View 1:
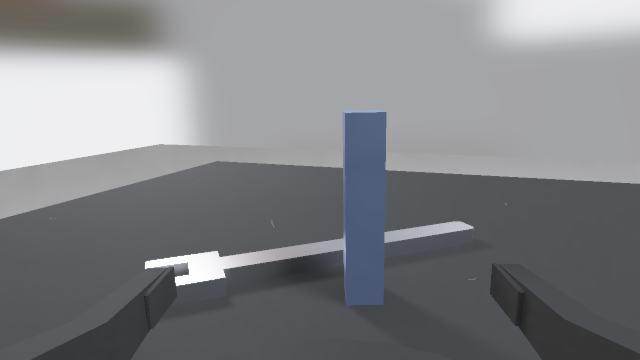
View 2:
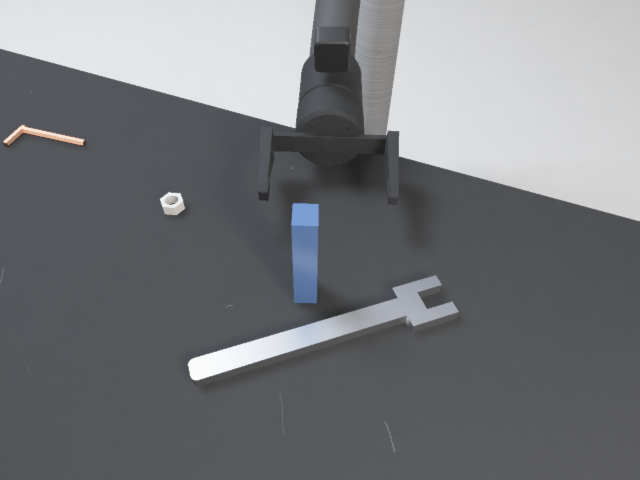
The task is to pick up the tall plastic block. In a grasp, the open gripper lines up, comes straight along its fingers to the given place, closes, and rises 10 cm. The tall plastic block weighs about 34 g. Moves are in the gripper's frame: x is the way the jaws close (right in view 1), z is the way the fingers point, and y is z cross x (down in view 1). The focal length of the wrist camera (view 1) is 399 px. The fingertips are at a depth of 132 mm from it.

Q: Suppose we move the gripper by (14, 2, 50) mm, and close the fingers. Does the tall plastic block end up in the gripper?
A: No.

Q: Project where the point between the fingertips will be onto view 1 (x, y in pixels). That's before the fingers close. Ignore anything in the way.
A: (360, 233)
